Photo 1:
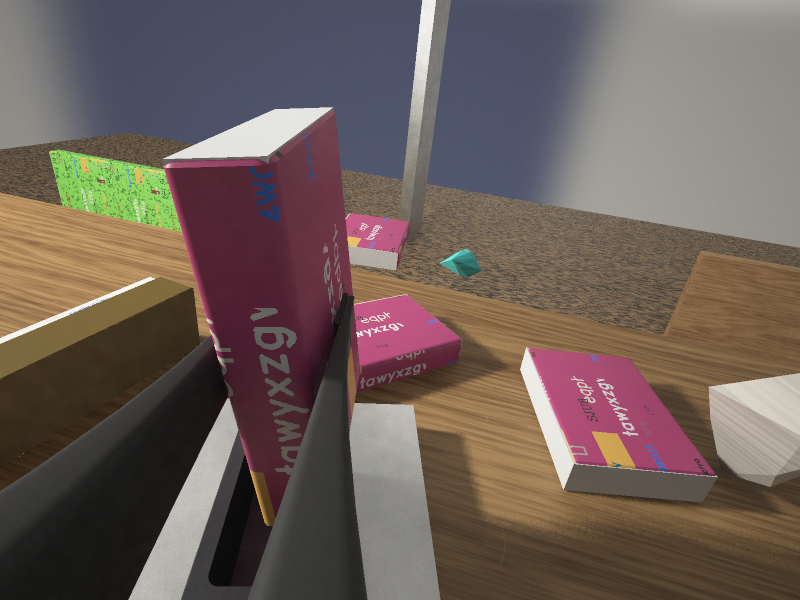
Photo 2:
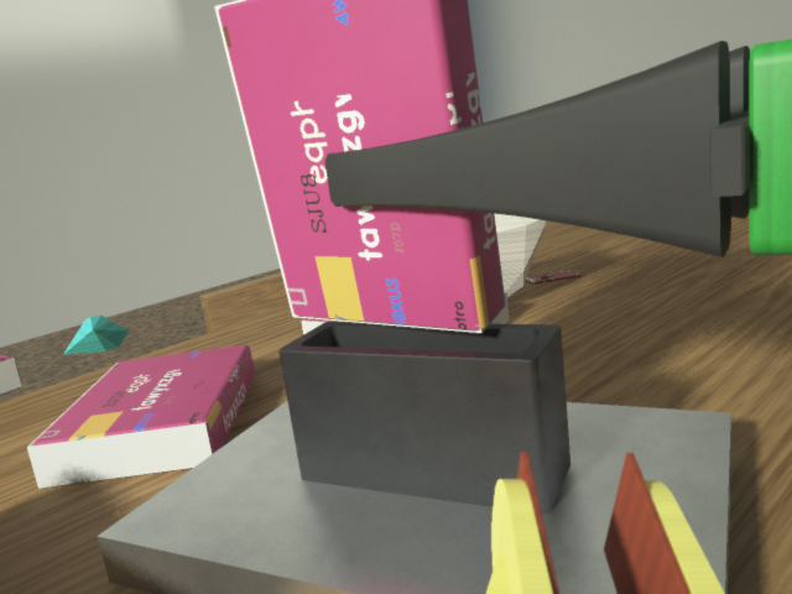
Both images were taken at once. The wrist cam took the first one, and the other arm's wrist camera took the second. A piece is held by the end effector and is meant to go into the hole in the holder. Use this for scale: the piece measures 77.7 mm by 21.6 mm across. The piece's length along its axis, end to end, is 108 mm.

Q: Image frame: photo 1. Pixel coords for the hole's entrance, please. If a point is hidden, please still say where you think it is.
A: x=273, y=469
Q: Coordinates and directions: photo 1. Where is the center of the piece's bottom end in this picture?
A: x=321, y=432
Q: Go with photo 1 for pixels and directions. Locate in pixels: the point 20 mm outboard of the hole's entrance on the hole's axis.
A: x=271, y=426
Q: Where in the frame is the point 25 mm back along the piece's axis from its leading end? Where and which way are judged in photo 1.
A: x=312, y=379
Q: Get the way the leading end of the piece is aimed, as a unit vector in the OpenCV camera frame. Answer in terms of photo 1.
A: [0.03, 0.87, 0.49]
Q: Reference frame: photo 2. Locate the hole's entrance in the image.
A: x=415, y=337
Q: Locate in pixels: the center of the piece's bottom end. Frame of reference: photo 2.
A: x=394, y=312
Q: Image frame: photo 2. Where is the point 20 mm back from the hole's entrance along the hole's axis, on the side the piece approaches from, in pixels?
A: x=407, y=278
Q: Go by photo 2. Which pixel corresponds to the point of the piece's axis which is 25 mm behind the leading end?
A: x=382, y=245
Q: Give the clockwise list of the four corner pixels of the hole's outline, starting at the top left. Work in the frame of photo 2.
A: x=296, y=345, x=330, y=325, x=542, y=329, x=523, y=353
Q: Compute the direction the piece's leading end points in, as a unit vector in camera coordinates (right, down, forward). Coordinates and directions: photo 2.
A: [0.17, 0.91, 0.37]
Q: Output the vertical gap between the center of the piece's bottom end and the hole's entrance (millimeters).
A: 3.9 mm
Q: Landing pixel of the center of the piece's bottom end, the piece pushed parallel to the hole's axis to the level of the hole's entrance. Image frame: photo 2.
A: x=396, y=322
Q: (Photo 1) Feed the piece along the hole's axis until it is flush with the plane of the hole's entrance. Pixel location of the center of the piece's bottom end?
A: x=321, y=440
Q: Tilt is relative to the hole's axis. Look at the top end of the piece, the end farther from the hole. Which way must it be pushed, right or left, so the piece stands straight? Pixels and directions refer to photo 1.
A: Right
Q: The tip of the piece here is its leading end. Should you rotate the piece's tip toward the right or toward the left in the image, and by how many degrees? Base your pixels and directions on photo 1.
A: Toward the left, 8°
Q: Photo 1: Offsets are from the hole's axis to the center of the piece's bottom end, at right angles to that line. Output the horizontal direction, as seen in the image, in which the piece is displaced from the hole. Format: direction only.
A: right
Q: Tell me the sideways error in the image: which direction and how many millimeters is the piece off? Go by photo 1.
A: Right, 16.9 mm
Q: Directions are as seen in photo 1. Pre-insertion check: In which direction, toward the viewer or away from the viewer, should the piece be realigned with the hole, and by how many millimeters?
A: Toward the viewer, 12.2 mm
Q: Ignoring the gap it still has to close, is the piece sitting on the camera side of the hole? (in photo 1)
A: No
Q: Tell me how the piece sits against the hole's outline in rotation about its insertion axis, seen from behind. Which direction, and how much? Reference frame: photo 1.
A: Clockwise, 6 degrees
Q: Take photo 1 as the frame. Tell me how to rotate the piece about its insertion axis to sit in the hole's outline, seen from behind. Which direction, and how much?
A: Counterclockwise, 6 degrees
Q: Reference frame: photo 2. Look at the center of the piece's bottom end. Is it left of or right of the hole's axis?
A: Left
